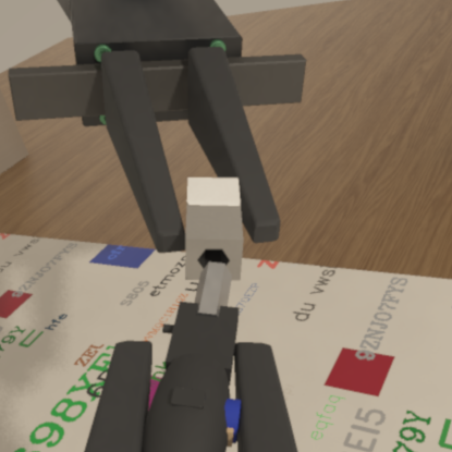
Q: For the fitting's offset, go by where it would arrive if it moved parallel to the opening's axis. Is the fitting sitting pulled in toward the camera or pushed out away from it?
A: Pulled in toward the camera, 1.9 mm.
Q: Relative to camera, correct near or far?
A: Far
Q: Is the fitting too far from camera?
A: No
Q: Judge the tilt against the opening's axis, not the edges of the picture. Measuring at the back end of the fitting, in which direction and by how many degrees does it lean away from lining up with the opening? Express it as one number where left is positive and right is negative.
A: +8°
